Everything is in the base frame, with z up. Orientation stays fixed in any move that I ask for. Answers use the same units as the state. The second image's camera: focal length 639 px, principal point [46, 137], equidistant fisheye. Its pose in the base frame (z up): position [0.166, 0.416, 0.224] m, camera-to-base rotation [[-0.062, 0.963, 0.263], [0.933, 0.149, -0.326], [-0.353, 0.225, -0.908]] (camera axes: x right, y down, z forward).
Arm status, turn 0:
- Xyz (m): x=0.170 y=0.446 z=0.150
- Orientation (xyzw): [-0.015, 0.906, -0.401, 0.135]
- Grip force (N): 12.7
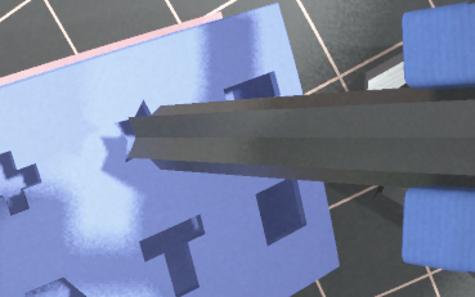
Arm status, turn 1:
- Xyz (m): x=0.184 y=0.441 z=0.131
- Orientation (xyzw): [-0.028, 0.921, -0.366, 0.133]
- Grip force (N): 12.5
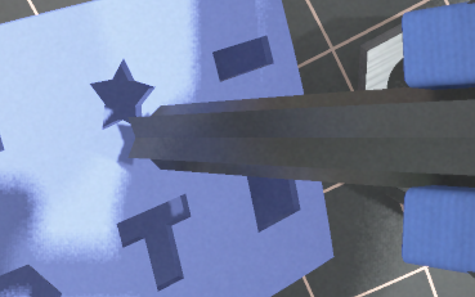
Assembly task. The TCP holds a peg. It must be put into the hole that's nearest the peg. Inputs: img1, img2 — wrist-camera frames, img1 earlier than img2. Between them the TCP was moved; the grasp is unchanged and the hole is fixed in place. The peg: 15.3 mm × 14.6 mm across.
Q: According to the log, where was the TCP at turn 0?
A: x=0.170 y=0.446 z=0.150
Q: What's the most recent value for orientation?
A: [-0.028, 0.921, -0.366, 0.133]
